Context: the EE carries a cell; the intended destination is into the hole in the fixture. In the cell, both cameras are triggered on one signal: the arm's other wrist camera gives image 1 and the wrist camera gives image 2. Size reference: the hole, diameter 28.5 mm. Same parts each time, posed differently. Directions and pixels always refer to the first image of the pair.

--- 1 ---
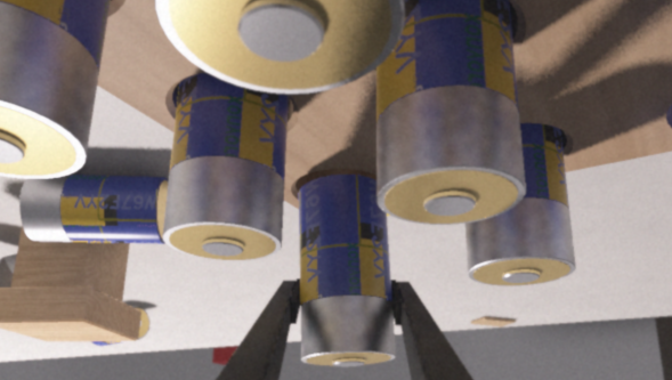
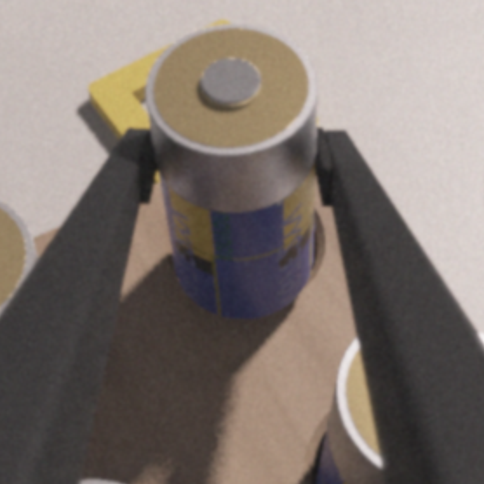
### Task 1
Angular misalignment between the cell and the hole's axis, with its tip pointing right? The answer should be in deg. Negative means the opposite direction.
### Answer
-3
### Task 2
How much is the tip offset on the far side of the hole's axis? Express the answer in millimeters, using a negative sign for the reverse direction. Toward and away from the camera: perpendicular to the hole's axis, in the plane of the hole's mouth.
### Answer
-6.1
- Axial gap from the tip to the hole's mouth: 3.2 mm

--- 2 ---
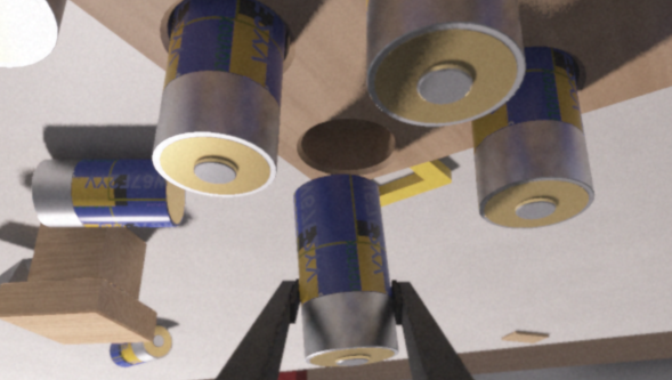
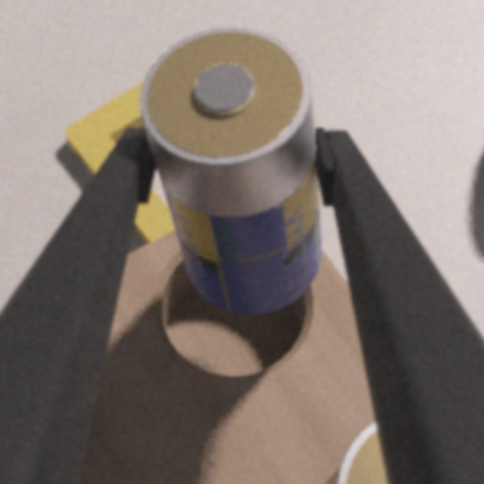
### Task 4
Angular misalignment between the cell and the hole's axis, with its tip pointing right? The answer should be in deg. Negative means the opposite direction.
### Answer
-6
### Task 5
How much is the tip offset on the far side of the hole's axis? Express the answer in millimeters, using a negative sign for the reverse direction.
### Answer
5.0
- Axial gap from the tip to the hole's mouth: 12.5 mm
